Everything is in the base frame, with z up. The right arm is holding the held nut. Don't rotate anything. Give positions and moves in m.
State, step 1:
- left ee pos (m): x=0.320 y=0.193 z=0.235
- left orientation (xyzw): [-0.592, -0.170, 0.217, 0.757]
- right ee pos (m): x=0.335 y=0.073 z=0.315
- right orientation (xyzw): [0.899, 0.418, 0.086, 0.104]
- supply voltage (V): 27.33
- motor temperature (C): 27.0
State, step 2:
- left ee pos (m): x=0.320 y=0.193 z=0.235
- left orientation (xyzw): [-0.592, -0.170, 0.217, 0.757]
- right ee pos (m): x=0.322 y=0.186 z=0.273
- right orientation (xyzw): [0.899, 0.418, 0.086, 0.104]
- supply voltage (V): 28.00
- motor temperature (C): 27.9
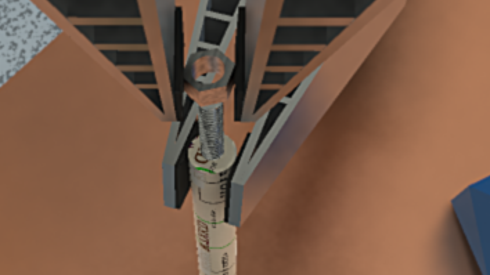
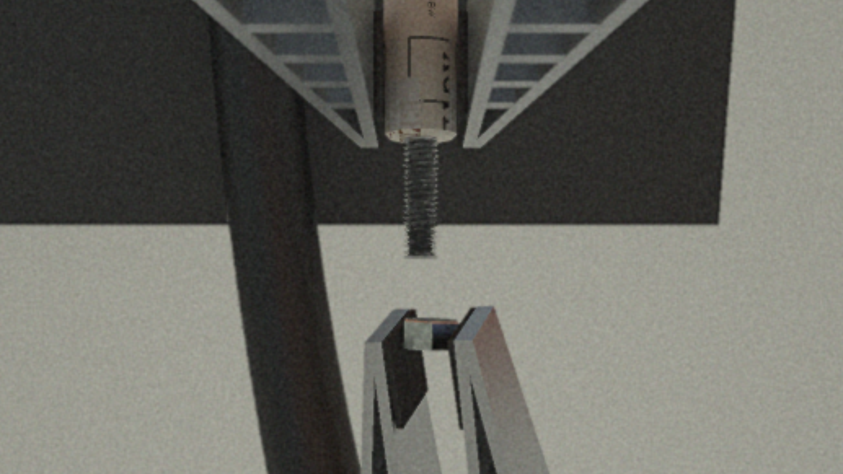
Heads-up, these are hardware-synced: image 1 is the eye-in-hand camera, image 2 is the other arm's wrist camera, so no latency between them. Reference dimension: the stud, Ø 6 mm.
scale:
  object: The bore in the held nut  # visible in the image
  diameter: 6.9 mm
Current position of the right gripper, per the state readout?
x=0.322 y=0.186 z=0.273
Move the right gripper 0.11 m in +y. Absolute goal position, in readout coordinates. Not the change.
x=0.322 y=0.296 z=0.273
